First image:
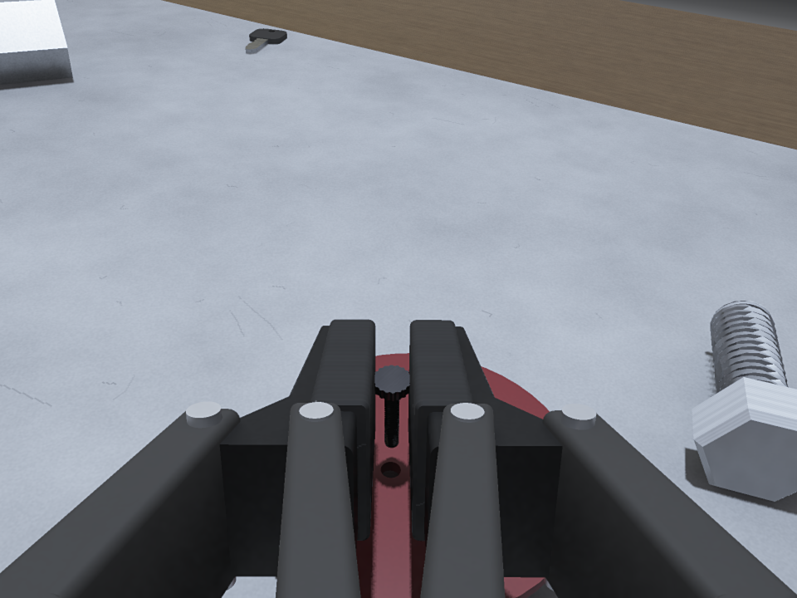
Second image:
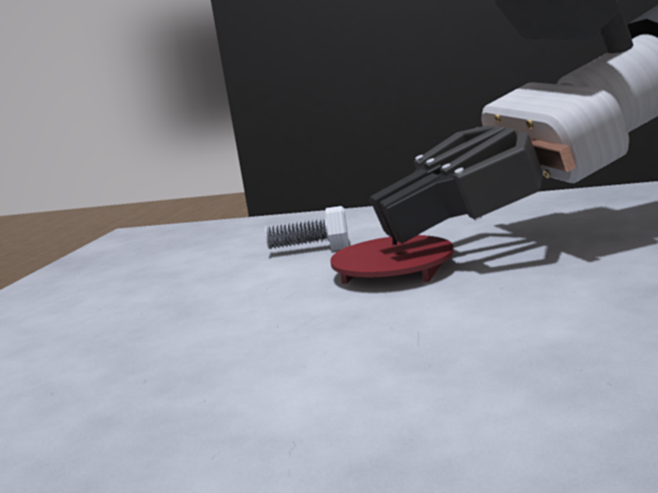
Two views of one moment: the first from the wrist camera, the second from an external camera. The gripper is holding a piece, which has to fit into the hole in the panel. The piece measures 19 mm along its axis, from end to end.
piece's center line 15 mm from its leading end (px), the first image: (392, 393)
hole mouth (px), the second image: (400, 253)

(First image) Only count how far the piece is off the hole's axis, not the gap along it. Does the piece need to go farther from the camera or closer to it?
Closer to the camera, by 2 mm.

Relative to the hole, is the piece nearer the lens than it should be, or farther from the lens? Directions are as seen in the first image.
Farther
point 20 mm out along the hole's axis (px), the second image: (395, 218)
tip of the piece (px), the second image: (394, 244)
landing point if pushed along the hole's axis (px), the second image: (396, 254)
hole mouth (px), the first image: (390, 469)
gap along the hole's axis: 6 mm

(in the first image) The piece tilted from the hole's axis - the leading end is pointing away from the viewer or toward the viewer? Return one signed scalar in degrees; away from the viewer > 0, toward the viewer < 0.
4

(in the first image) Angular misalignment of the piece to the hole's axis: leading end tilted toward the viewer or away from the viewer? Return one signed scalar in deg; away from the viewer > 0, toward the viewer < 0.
4
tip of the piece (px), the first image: (391, 442)

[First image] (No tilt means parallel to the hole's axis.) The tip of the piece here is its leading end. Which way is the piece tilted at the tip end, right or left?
Right

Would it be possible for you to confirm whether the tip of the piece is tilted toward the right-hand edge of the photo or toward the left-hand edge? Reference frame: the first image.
It is tilted toward the right-hand edge.
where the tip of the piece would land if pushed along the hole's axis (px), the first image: (390, 460)
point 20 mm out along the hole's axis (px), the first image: (395, 400)
